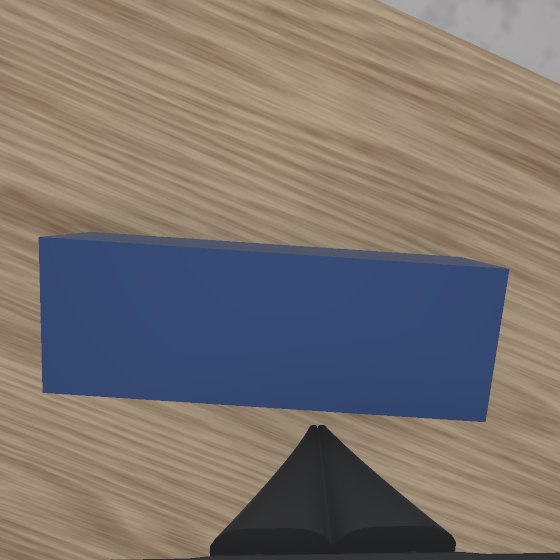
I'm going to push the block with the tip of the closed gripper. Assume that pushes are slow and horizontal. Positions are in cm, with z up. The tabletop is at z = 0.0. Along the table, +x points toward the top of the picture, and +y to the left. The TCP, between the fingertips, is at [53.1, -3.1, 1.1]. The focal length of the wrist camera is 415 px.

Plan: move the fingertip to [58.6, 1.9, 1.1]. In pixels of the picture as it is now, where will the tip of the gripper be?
[162, 274]

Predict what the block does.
It slides, and turns clockwise by about 20° (seen from above).
